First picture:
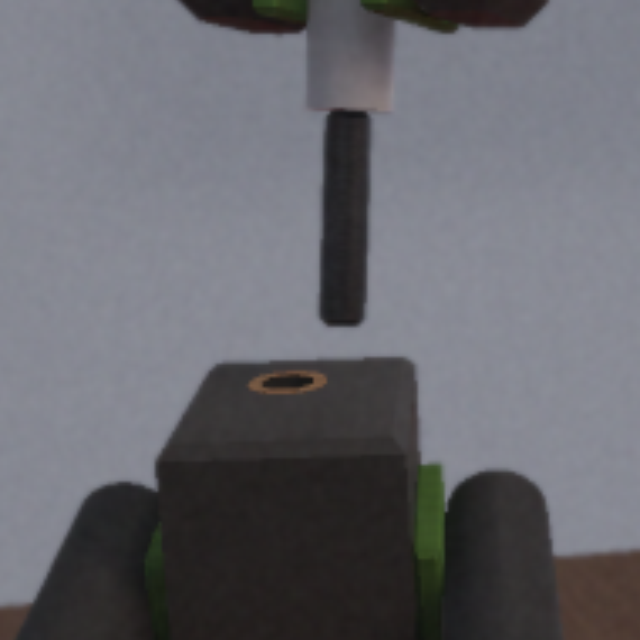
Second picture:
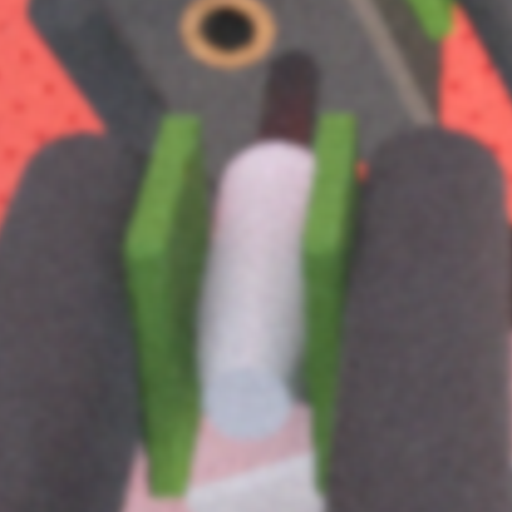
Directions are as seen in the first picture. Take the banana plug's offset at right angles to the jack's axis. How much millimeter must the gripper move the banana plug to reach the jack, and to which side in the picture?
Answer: 4.9 mm to the left
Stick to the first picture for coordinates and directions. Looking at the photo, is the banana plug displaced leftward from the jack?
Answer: No
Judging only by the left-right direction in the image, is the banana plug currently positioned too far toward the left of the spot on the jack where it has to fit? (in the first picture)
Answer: No
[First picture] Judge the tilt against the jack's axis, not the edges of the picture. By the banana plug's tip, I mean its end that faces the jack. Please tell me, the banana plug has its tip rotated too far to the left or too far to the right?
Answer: Too far to the left.
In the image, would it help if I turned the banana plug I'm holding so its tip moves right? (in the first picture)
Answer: Yes
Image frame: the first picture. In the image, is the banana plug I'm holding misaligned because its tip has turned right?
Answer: No
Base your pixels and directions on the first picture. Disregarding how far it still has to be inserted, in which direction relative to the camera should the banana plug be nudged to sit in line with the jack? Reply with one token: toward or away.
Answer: away
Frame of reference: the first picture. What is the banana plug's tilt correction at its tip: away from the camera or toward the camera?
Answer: The tip needs 8° away from the camera.
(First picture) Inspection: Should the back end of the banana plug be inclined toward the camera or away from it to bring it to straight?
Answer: The back end should be inclined 8° toward the camera.
